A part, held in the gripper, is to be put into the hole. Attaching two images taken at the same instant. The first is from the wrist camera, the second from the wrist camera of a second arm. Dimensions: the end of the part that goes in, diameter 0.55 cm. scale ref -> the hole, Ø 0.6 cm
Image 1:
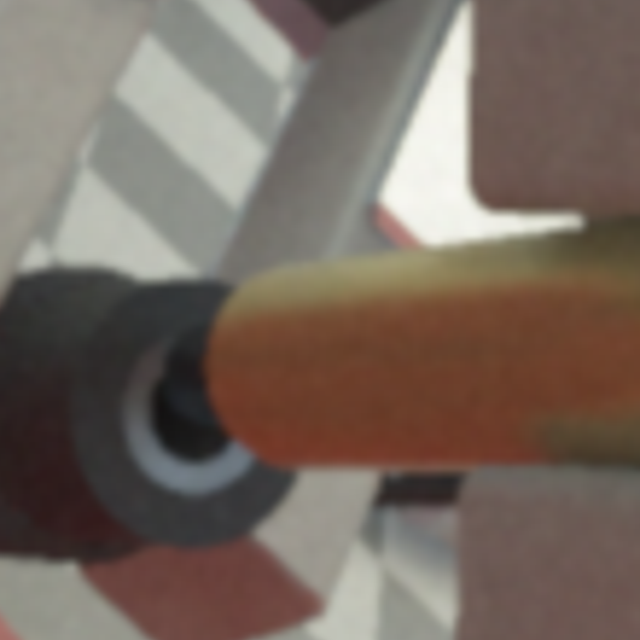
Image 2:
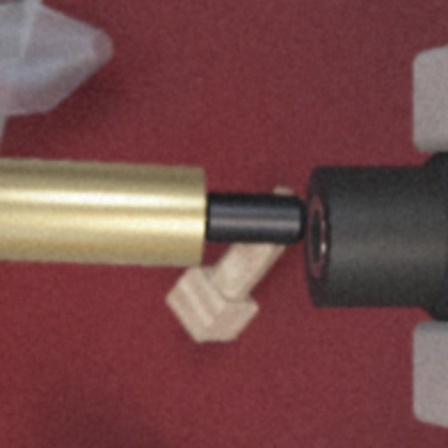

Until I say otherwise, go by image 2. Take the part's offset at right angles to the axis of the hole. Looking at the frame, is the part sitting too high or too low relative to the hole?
Too high

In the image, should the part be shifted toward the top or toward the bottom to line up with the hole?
Toward the bottom

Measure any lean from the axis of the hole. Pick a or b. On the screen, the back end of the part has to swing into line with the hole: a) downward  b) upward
a

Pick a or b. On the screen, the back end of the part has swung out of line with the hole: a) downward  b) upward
b

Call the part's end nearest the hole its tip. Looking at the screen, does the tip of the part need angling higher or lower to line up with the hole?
Higher

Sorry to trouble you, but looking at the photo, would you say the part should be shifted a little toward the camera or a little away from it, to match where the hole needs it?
away

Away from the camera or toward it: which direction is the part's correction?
Away from the camera.
